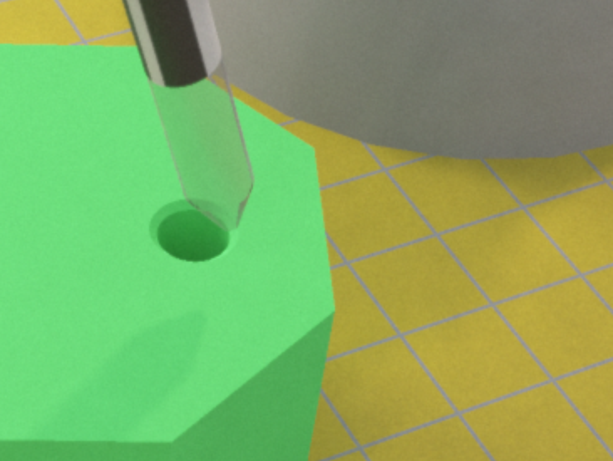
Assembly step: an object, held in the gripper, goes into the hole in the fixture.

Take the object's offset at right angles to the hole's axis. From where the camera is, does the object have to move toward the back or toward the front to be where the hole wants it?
back
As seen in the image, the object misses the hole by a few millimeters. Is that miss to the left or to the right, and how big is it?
To the right, 4 mm
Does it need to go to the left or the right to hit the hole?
left
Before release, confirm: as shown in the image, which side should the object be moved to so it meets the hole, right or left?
Left
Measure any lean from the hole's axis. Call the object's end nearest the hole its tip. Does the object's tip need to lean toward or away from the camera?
It needs to lean toward the camera.
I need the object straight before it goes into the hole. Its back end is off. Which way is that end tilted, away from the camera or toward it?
Toward the camera.
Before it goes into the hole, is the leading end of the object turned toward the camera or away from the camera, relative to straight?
away
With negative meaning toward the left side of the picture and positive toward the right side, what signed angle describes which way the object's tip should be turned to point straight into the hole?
-15°
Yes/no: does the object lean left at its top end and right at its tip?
yes
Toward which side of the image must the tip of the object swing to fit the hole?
Left
